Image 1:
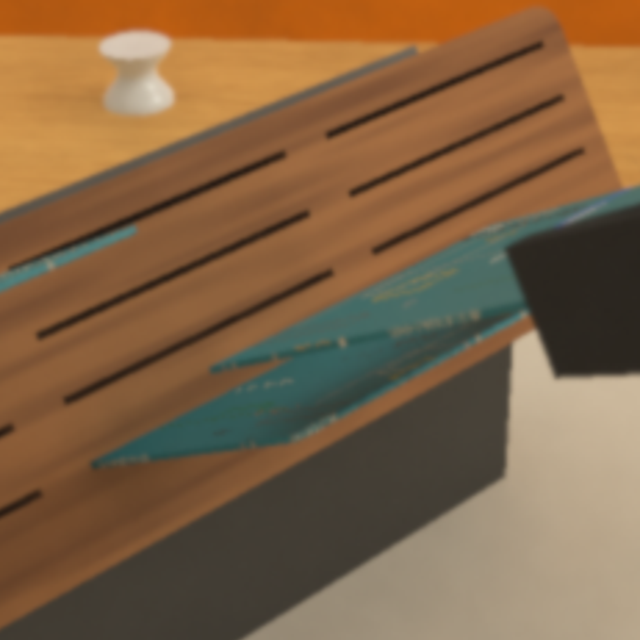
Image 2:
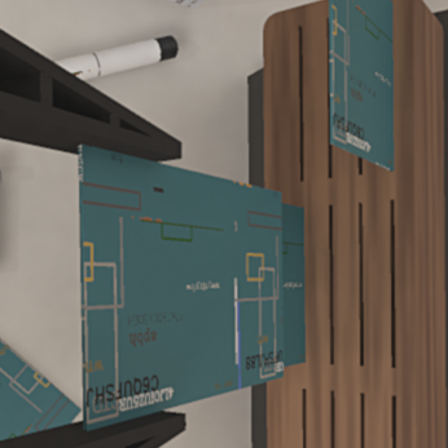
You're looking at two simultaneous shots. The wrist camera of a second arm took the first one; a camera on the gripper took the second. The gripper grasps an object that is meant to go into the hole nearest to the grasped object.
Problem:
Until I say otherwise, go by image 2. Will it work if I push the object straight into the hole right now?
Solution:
Yes. It's lined up and straight, so guide it straight in.
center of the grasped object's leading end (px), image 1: (360, 294)
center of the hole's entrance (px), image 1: (205, 333)
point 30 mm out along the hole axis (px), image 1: (320, 305)
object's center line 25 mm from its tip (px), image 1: (485, 264)
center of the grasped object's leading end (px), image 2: (281, 284)
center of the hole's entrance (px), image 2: (331, 284)
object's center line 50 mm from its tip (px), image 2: (187, 286)
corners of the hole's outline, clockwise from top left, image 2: (328, 207), (332, 207), (334, 361), (330, 361)
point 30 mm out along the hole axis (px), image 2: (294, 284)
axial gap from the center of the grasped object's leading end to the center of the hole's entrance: 39.2 mm
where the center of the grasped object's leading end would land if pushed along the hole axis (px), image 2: (331, 284)
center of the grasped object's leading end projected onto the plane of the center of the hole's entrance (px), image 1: (205, 332)
